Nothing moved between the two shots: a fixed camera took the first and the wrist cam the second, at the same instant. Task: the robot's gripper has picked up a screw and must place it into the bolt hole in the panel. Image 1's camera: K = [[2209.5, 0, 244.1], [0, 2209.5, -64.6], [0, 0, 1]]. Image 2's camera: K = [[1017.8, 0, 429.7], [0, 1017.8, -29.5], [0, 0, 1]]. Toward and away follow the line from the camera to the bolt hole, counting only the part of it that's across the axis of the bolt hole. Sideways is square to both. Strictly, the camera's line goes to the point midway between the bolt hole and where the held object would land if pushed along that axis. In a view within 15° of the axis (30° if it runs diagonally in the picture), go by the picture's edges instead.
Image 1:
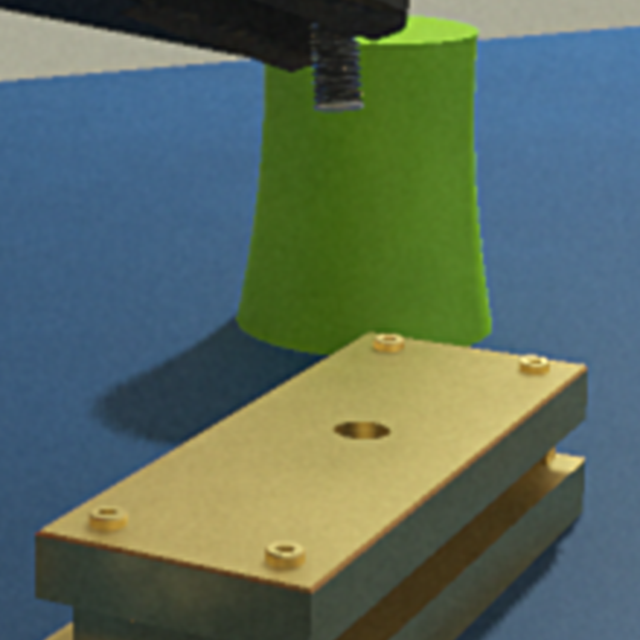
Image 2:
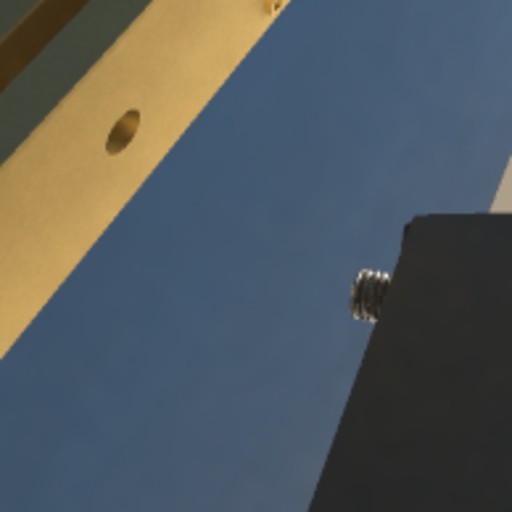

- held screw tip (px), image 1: (338, 108)
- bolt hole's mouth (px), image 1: (362, 430)
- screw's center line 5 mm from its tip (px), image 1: (336, 65)
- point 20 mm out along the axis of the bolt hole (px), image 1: (365, 265)
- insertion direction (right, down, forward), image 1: [-0.02, 0.99, 0.10]
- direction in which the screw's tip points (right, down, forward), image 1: [0.04, 0.98, -0.20]
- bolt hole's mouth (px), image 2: (123, 132)
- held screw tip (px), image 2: (357, 293)
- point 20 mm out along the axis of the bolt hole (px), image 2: (246, 200)
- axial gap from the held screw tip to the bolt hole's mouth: 39 mm
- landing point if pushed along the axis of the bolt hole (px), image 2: (100, 147)
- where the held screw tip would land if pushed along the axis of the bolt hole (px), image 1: (331, 436)
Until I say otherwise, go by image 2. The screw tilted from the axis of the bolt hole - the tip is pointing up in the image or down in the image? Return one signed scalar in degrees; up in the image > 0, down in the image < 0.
-17
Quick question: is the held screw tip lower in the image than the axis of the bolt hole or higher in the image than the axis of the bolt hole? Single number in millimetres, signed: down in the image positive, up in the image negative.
3
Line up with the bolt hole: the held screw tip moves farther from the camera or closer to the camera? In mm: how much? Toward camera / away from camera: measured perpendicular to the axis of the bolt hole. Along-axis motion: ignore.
farther, 3 mm
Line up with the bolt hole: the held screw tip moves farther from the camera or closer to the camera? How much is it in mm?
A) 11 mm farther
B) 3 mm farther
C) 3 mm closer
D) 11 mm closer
B
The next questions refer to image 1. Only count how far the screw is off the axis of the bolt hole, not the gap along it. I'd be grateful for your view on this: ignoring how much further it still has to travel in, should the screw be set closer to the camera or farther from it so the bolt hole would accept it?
farther
